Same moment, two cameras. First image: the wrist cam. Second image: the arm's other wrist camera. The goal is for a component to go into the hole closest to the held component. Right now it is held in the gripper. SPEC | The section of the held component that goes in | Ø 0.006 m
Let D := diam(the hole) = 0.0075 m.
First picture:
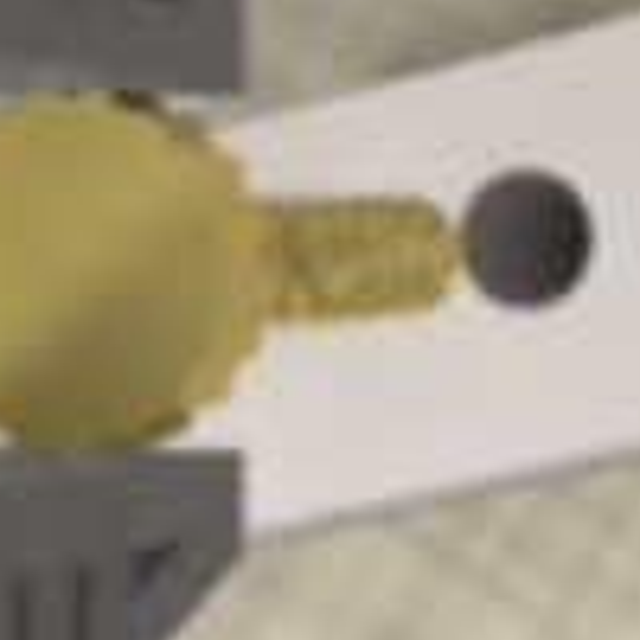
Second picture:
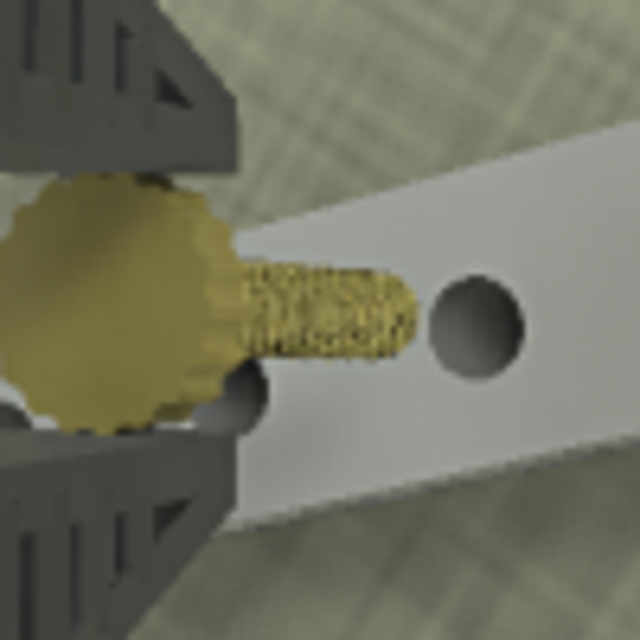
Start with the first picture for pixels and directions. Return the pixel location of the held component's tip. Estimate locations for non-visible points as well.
(406, 255)
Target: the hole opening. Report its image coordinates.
(525, 239)
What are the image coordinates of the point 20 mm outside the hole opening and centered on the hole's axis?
(378, 235)
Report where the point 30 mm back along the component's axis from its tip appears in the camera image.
(125, 269)
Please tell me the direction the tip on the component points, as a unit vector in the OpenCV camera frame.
[0.43, -0.01, 0.90]
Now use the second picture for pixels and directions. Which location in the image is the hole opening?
(475, 328)
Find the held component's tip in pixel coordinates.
(381, 315)
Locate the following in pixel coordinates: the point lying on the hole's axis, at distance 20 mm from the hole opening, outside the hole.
(351, 330)
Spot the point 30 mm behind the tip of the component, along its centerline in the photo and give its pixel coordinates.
(149, 304)
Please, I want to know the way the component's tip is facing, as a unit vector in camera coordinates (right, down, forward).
[0.49, 0.04, 0.87]
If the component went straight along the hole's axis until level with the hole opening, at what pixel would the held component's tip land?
(478, 315)
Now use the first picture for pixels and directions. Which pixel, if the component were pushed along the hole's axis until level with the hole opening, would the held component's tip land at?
(521, 257)
